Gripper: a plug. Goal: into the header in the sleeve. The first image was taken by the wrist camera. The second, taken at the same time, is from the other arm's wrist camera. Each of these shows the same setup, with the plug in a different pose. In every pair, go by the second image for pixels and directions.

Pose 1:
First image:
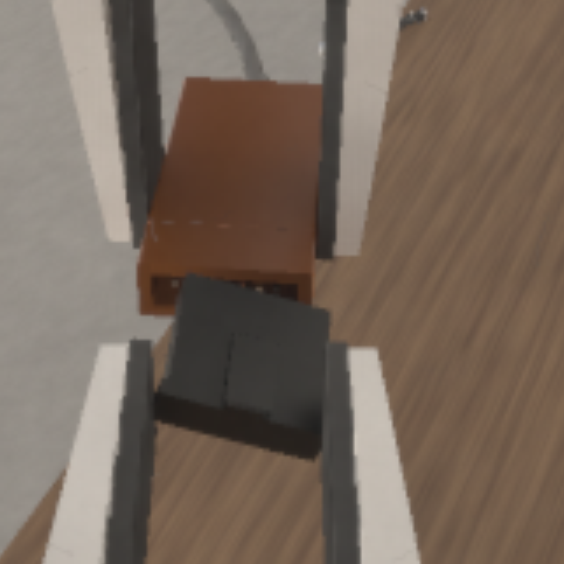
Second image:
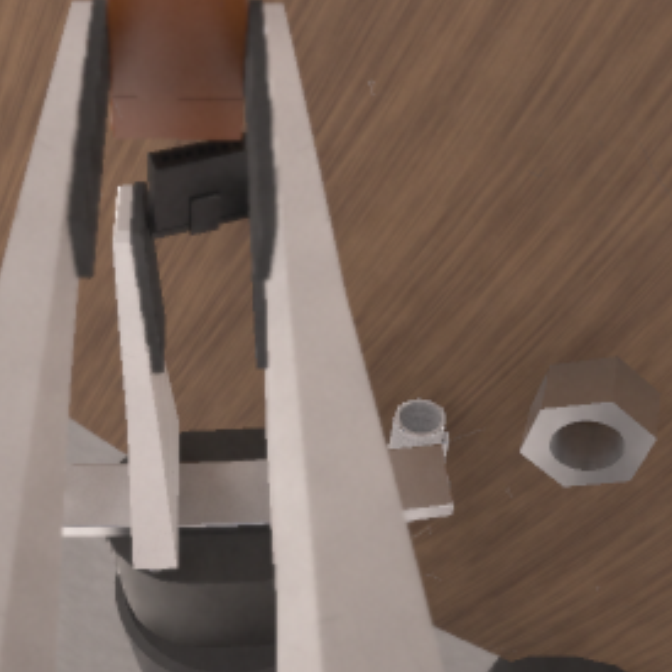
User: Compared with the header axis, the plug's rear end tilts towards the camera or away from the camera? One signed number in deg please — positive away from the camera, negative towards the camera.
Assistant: 8
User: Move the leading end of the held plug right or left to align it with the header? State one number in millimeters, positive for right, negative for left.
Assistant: -3.9
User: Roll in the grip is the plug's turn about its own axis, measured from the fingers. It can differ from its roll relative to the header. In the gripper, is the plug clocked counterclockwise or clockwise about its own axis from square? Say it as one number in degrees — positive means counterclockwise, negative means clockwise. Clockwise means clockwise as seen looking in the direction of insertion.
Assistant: -16
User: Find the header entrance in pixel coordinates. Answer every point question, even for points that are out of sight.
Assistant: (177, 123)
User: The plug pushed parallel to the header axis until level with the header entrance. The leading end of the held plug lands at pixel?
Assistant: (201, 133)
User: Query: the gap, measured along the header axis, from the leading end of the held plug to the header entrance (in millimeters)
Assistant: 3.9

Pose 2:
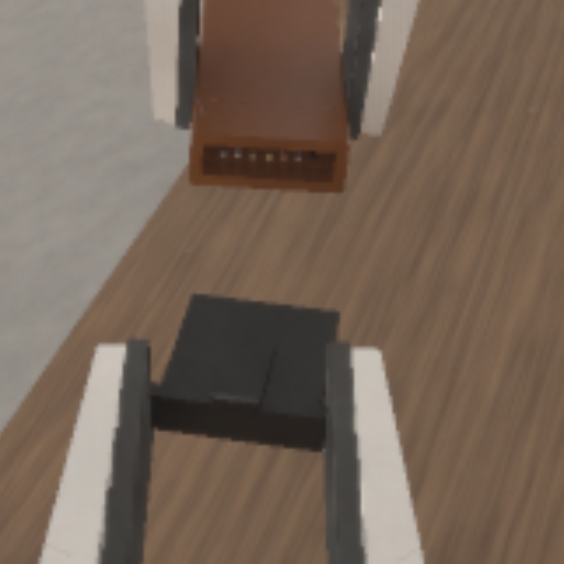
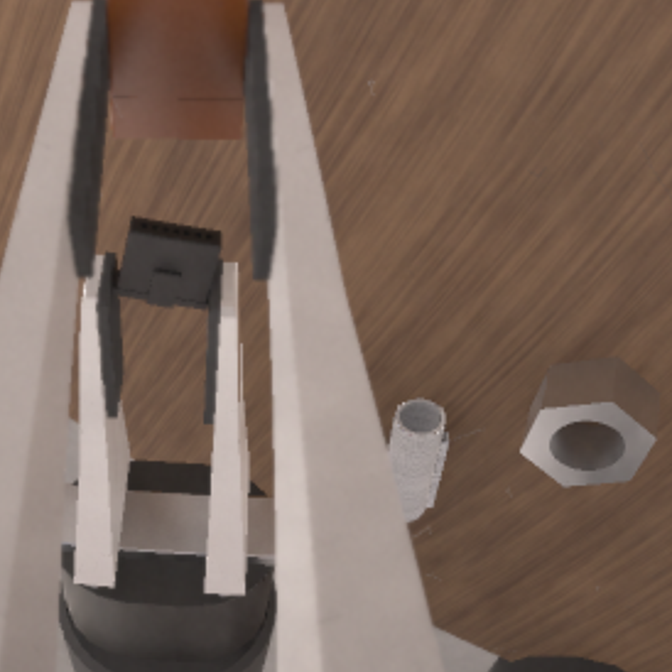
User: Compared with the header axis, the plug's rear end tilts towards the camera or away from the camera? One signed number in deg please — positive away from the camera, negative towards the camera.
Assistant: 0
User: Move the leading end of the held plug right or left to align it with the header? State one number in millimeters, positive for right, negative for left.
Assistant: 0.1
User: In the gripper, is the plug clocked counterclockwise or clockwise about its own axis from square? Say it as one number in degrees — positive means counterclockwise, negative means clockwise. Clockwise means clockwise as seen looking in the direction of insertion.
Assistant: 0
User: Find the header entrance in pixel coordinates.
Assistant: (177, 123)
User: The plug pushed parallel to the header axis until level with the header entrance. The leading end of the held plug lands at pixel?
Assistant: (176, 114)
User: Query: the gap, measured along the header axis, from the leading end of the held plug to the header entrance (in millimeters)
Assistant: 27.7

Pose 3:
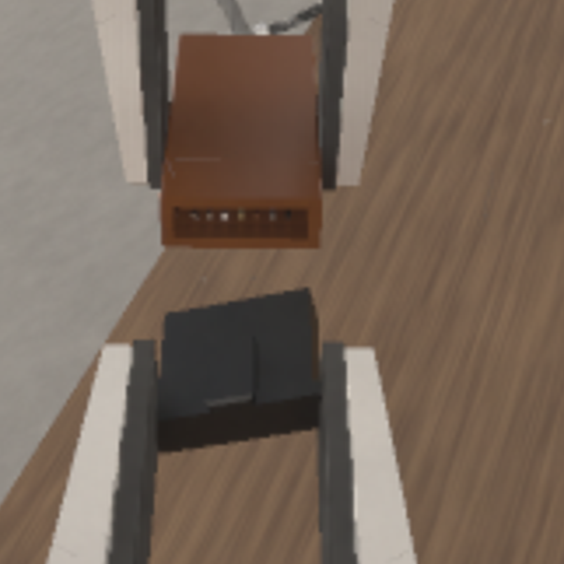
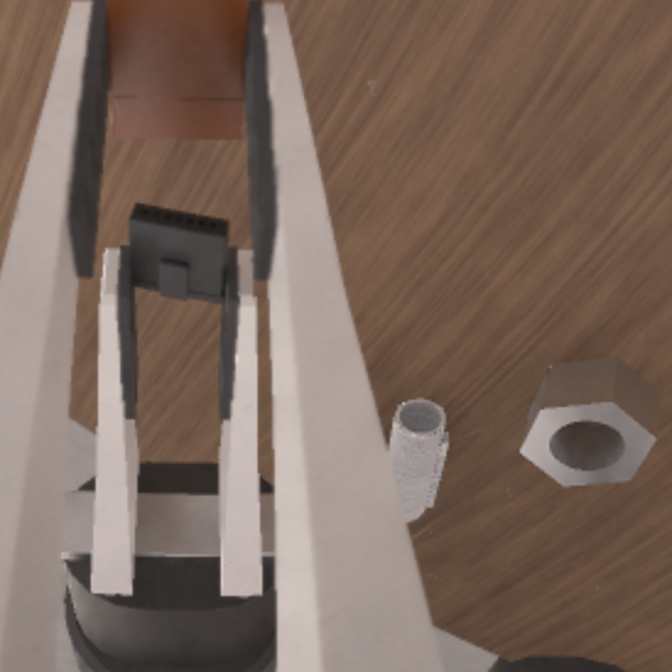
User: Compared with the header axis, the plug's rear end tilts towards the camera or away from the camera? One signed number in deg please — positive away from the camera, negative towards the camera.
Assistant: 0
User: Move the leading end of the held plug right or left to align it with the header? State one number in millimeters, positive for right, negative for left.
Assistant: -0.3
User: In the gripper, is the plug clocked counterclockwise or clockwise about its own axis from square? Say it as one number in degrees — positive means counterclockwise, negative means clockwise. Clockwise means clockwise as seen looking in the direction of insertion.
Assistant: 14
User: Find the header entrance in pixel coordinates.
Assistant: (177, 123)
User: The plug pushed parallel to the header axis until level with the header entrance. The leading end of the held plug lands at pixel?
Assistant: (179, 131)
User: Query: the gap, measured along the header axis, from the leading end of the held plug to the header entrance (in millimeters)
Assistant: 20.1

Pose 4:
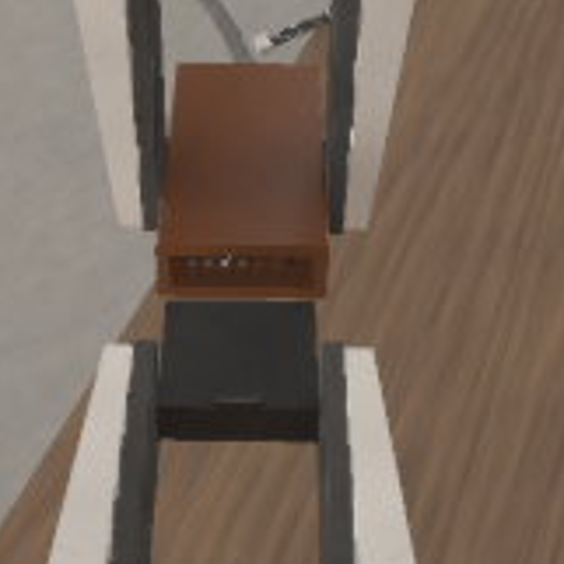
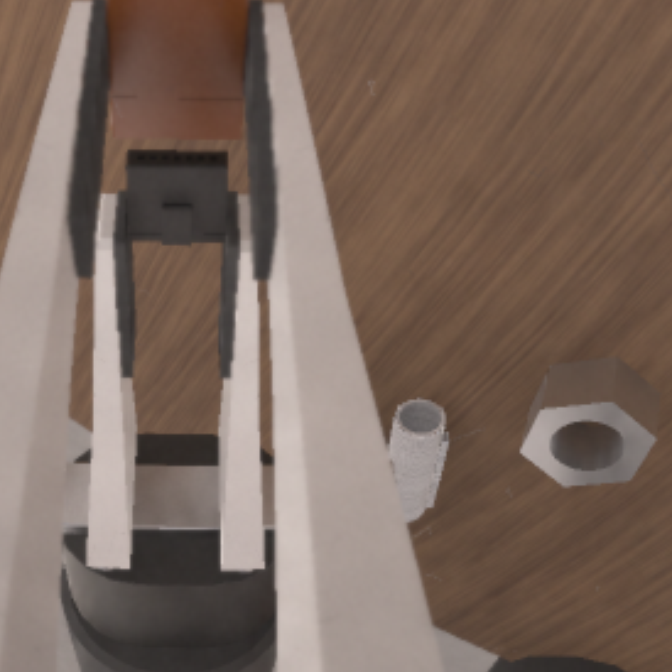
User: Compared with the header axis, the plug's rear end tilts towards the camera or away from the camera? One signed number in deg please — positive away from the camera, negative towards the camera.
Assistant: 0
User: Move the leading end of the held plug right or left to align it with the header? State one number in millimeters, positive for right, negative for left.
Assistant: 0.0
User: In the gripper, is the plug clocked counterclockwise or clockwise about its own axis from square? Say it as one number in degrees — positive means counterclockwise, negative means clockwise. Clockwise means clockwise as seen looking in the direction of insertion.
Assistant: 0
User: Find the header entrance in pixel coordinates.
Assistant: (177, 123)
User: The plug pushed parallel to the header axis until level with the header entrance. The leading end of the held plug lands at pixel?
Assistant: (177, 123)
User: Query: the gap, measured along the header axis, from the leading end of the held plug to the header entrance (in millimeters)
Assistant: 7.6

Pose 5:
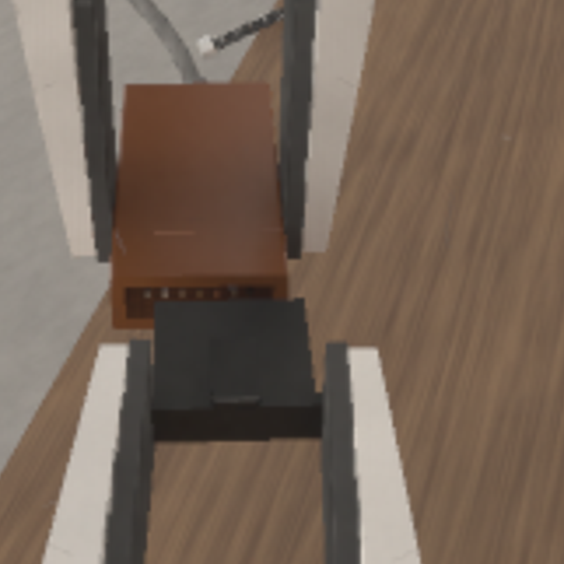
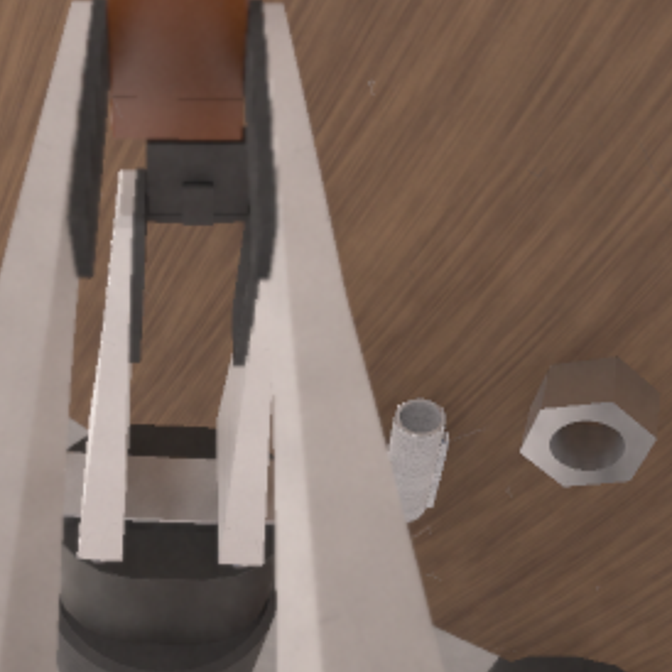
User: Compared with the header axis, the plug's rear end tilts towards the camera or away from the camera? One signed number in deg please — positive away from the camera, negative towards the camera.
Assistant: 0
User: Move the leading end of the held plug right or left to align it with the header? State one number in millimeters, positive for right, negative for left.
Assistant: -3.4
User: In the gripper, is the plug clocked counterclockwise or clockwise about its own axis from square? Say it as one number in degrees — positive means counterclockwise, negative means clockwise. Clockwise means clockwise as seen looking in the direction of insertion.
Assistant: 0
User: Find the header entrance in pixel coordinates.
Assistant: (177, 123)
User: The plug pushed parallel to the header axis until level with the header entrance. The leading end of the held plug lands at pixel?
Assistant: (198, 123)
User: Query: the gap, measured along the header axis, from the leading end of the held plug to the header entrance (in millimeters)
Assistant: 2.3

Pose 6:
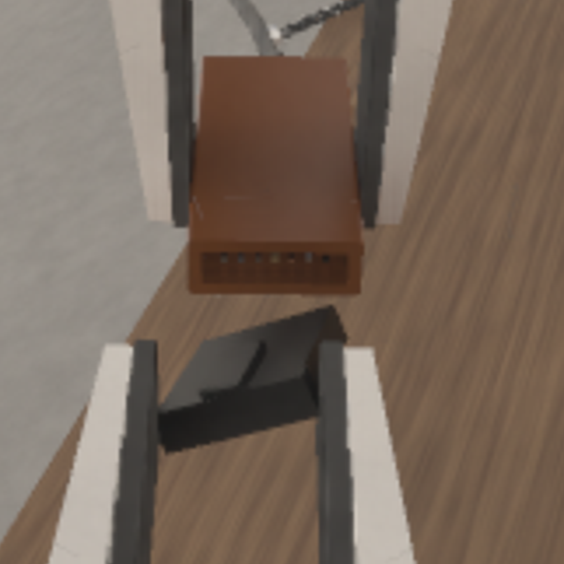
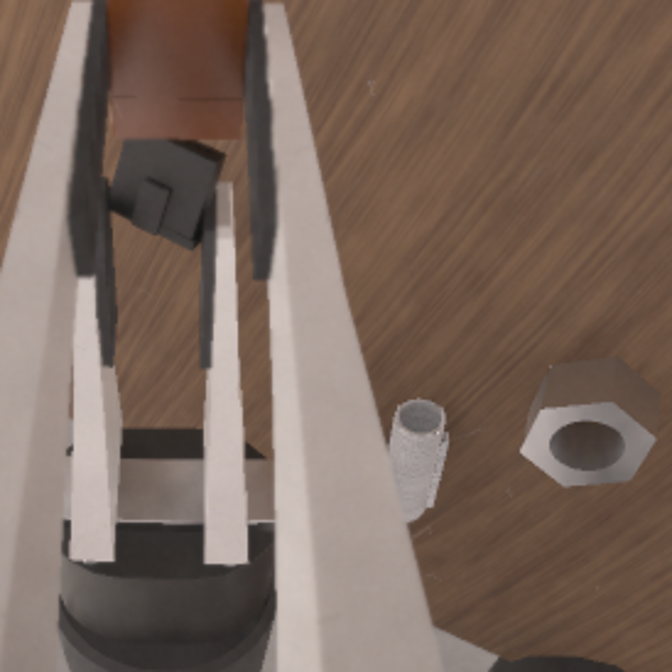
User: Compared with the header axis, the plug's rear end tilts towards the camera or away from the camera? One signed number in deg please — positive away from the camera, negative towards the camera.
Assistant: -14
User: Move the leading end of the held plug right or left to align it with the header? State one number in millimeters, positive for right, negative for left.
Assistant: -0.1
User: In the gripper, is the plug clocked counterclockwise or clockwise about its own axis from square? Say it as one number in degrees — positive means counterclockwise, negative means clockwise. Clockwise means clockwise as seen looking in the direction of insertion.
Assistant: 25
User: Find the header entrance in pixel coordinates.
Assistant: (177, 123)
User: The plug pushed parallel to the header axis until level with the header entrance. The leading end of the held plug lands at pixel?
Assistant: (178, 105)
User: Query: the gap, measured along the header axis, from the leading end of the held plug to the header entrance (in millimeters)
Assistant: 7.1
